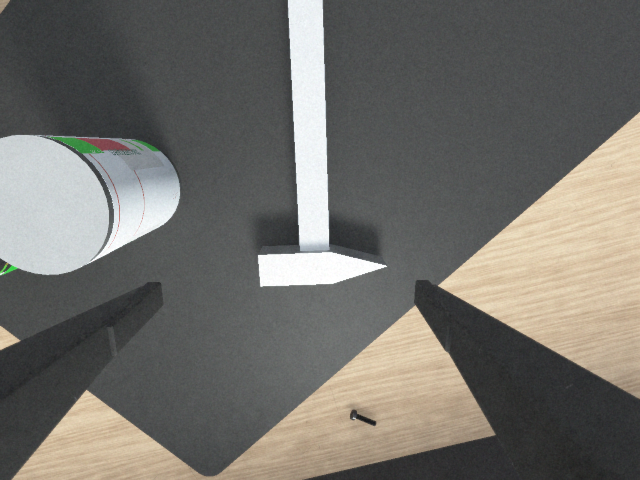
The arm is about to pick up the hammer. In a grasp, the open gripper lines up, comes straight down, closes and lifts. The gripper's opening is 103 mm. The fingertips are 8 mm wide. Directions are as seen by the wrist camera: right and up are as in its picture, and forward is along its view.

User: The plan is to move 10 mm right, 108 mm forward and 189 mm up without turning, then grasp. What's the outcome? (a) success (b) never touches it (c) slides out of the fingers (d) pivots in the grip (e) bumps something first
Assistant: d
